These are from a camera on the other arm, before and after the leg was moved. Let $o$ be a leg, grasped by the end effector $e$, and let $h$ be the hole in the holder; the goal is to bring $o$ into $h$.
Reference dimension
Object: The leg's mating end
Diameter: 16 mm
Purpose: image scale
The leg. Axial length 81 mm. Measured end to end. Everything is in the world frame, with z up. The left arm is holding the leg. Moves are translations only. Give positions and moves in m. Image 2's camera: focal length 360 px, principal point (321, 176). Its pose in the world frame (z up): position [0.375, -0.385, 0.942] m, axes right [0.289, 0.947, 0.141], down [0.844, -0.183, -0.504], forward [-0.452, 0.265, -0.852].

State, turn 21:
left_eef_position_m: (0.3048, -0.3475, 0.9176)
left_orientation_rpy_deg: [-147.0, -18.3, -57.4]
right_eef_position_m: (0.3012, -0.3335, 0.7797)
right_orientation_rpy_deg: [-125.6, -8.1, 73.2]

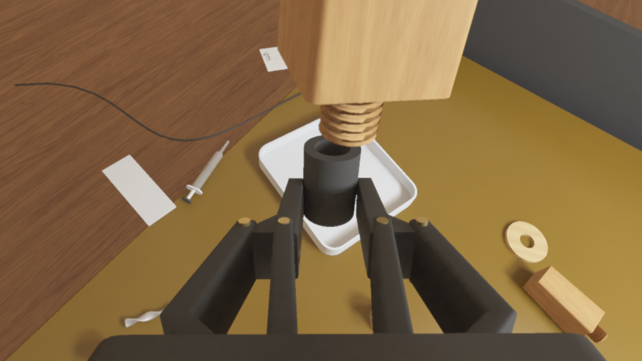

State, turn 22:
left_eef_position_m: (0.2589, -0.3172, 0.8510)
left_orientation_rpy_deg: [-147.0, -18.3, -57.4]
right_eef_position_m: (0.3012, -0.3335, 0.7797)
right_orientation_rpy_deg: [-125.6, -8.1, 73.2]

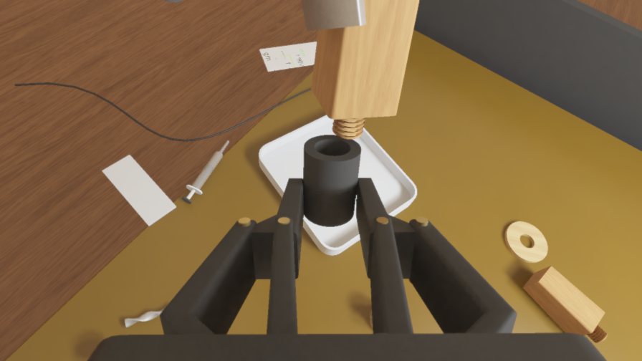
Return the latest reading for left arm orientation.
[-147.0, -18.3, -57.4]

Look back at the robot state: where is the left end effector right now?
(0.2589, -0.3172, 0.8510)

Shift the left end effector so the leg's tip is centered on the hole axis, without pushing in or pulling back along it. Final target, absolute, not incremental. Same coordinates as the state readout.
(0.2661, -0.3279, 0.8554)
